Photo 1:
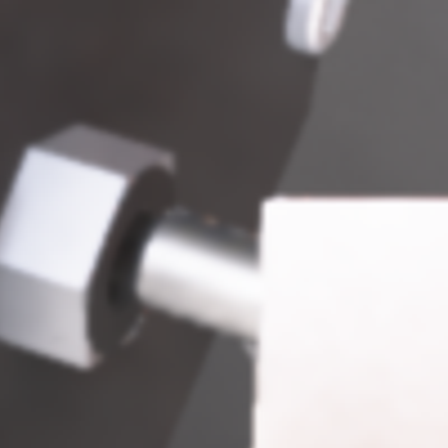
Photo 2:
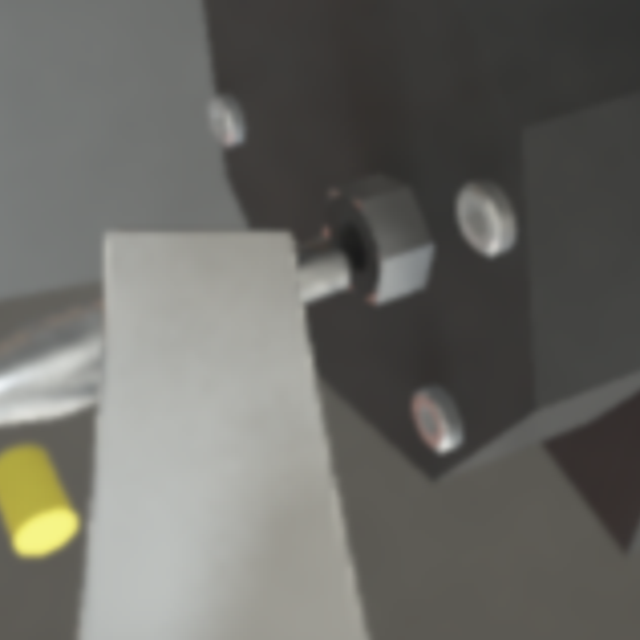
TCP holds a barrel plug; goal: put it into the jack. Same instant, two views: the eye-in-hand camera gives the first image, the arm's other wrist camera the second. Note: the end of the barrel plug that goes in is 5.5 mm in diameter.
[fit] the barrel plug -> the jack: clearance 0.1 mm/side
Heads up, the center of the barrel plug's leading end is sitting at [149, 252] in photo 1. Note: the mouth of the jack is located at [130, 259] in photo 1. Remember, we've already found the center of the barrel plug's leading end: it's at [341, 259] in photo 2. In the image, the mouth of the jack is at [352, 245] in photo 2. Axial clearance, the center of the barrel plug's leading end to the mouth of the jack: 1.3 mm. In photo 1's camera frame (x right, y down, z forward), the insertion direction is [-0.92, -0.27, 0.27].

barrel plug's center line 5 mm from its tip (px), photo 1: [232, 281]
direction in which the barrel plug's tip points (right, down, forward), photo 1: [-0.91, -0.29, 0.29]
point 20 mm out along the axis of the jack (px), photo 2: [175, 303]
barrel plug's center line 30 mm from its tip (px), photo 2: [73, 357]
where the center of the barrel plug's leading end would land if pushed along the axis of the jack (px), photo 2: [352, 256]
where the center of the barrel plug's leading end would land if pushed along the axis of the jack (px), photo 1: [127, 245]

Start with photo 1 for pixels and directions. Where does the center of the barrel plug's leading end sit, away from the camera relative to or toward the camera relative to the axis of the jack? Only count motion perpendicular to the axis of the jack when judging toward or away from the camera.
toward

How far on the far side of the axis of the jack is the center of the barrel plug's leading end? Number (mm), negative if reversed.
-1

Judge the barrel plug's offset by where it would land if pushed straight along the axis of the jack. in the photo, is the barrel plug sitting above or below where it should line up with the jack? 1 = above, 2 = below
1

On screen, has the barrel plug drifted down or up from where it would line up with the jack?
Up
